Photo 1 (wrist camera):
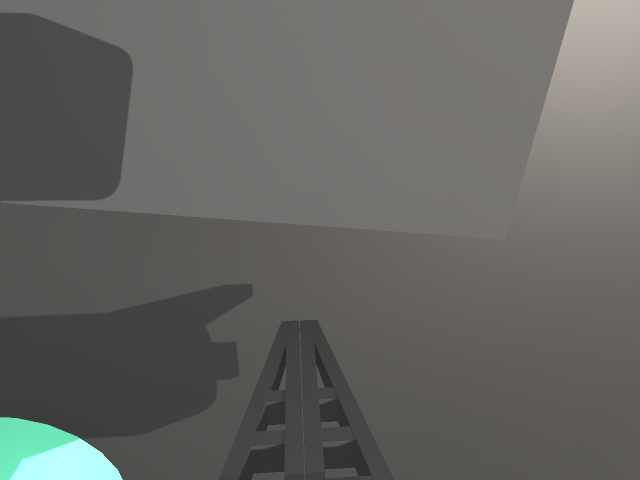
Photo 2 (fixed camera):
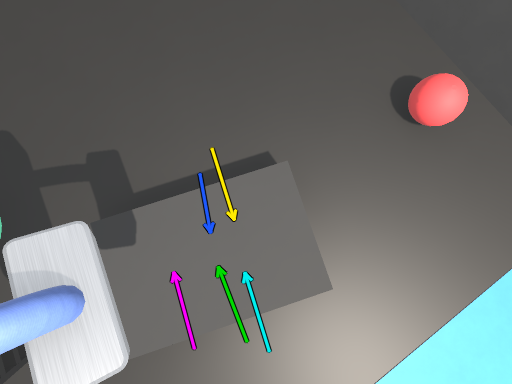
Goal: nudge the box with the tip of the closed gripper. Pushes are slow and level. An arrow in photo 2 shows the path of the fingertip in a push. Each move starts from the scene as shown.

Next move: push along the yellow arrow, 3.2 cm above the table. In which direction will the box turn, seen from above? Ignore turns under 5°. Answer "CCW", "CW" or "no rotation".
CW

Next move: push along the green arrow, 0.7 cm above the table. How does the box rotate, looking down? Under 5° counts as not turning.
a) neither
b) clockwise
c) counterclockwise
a

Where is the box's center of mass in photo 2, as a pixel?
(212, 254)

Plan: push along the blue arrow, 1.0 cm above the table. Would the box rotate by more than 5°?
No.
